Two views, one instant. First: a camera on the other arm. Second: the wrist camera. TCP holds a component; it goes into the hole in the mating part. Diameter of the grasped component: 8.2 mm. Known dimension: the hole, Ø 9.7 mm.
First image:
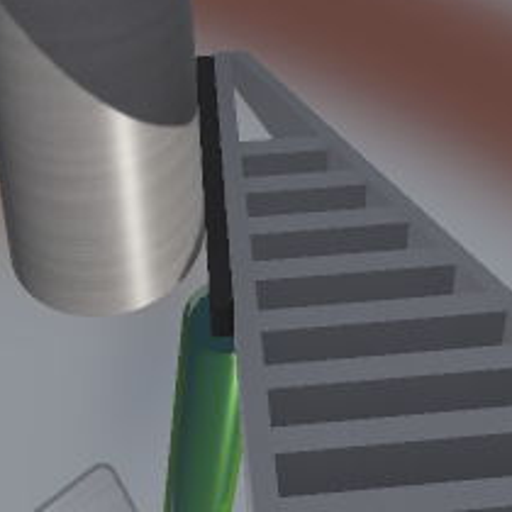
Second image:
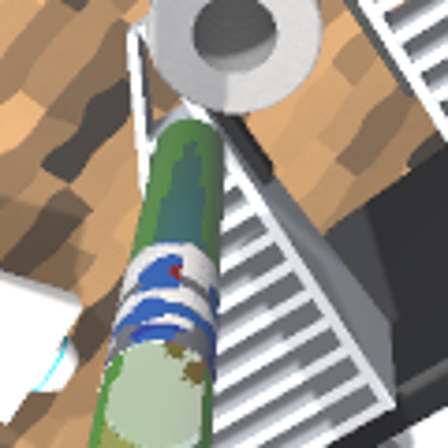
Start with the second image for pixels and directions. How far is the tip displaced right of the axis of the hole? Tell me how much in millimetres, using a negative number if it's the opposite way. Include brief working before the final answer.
Tip at (190, 151), hole at (234, 34)
Gap along the axis ≈ 3.5 mm
Pushed straight in, it lands at (191, 137)
Its miss has a component of 39.7 px left
Scale that way ≈ 8.7 px/mm
Offset = 39.7 / 8.7 = 4.6 mm
Final answer: -4.6
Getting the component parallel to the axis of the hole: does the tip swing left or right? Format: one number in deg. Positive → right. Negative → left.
-1
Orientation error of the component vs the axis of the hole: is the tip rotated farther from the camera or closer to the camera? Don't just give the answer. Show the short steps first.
If it were straight, the component would be seen about 26° from end-on
It's seen about 15° from end-on
Its back end leans 26 - 15 = 11° closer to the camera, so its tip points farther from the camera
Final answer: Farther
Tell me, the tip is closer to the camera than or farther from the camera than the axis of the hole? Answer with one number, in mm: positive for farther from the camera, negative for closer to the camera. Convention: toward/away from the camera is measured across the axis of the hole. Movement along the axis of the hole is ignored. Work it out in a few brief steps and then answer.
The second image: tip at (190, 151), hole at (234, 34)
The first image: tip at (224, 315), hole at (108, 234)
Let g be the gap along the axis, d the offset away from the second image's camera, and s the offset to the right in the second image
s ≈ -4.6 mm
In the second image it looks 13.4 mm out along the axis: 0.37 g + 0.93 d + 0.03 s = 13.4
In the first image it looks 9.2 mm out along the axis: 0.68 g + 0.64 d + 0.36 s = 9.2
Solving: g = 3.6 mm, d = 13.1 mm
Final answer: 13.1
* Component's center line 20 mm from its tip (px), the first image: (210, 417)
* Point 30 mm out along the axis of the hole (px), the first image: (129, 424)
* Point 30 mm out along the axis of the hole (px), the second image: (234, 148)
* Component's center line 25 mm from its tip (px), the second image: (181, 215)
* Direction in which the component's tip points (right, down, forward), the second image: [-0.05, -0.18, 0.98]
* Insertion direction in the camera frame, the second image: [-0.05, -0.36, 0.93]
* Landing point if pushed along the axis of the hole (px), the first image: (222, 290)
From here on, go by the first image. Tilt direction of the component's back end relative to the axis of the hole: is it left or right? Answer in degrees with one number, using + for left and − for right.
5
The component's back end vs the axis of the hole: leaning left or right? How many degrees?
5° left
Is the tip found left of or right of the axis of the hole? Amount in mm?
11.0 mm right
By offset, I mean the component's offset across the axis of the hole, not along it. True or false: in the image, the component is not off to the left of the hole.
True
